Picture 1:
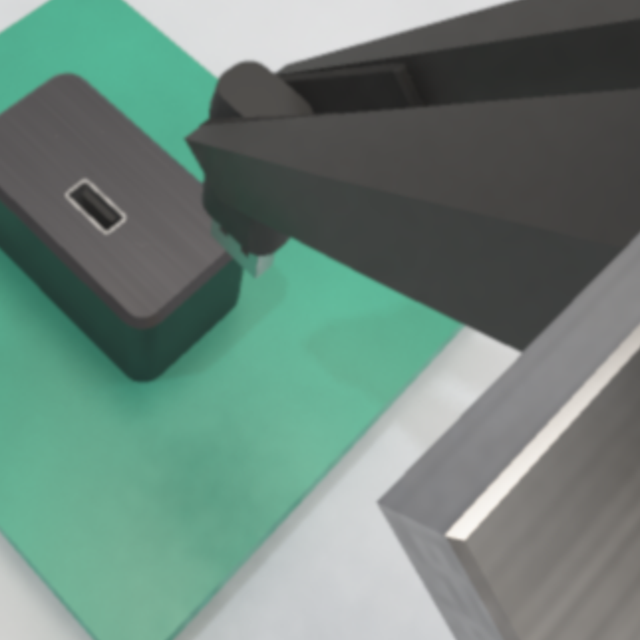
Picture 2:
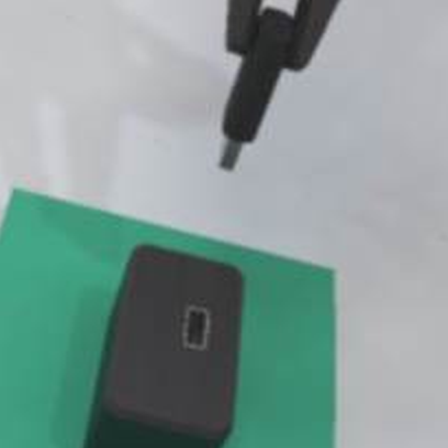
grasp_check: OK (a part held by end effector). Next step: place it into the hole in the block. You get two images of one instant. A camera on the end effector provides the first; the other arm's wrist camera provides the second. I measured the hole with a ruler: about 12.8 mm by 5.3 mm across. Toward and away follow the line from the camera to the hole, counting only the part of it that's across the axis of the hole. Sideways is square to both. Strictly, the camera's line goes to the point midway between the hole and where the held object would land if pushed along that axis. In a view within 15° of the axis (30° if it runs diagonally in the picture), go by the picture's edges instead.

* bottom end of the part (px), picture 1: [241, 249]
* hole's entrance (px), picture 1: [95, 206]
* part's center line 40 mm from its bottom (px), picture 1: [261, 122]
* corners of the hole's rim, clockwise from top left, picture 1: [66, 194], [85, 180], [125, 217], [106, 233]
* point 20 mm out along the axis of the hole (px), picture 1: [91, 155]
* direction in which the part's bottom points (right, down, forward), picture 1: [-0.08, 0.55, 0.83]
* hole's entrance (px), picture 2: [196, 327]
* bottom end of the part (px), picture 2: [227, 156]
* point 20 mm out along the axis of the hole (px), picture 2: [217, 280]
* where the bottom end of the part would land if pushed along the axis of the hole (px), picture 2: [199, 228]
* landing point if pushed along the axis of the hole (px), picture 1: [230, 317]
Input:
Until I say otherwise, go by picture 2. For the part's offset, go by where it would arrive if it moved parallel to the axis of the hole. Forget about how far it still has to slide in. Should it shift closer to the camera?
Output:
Yes
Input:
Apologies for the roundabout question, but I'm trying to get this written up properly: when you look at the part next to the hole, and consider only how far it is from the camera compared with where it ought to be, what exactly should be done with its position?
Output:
Move it closer to the camera
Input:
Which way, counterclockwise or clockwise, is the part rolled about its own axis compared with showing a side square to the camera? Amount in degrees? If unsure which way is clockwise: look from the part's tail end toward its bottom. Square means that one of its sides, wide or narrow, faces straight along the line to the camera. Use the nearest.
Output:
counterclockwise, 8°
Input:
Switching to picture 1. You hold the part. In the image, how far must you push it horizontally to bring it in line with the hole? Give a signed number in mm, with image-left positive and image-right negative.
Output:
+28.3 mm
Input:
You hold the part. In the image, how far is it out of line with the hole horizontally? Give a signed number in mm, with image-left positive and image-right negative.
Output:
-28.3 mm
